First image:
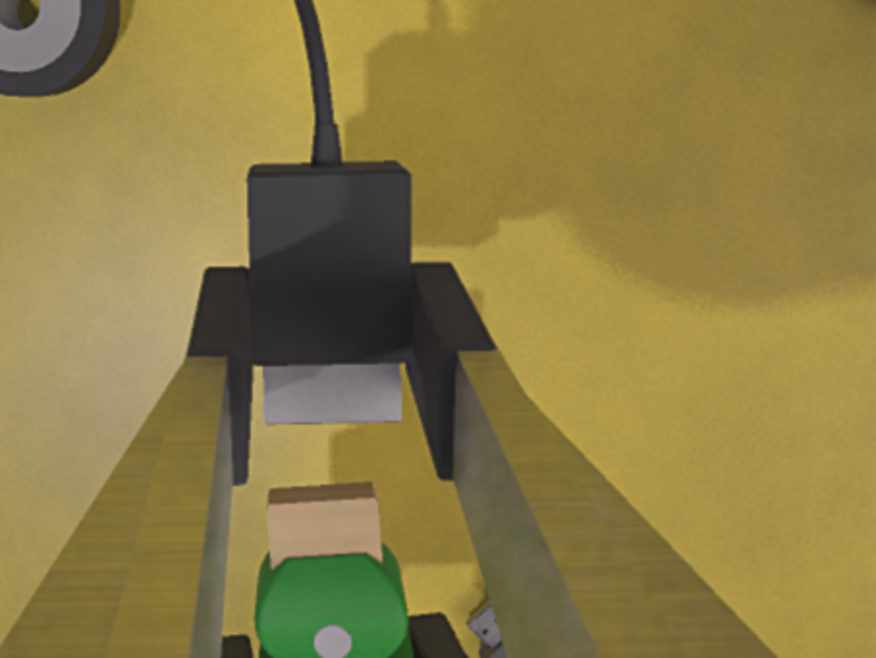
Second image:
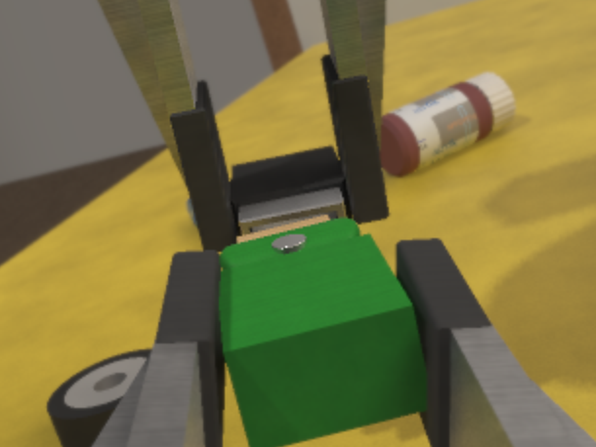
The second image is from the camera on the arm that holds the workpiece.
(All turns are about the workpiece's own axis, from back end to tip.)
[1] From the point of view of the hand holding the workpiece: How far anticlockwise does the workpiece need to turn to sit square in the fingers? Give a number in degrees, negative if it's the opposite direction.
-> -10

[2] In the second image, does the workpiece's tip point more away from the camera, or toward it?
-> away

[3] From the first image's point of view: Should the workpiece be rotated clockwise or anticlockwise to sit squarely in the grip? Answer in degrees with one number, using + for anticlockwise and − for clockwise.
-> +10

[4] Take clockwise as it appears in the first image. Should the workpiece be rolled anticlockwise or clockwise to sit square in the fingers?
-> anticlockwise
